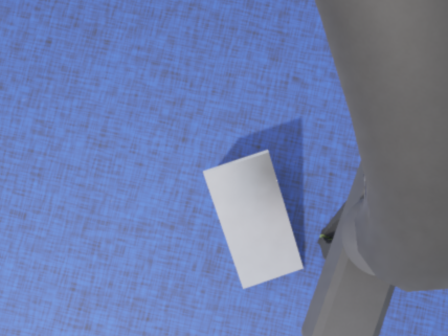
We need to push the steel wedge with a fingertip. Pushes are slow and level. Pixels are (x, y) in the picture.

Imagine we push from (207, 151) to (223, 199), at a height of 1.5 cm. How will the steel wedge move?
It slides, and turns counterclockwise by about 25° (seen from above).
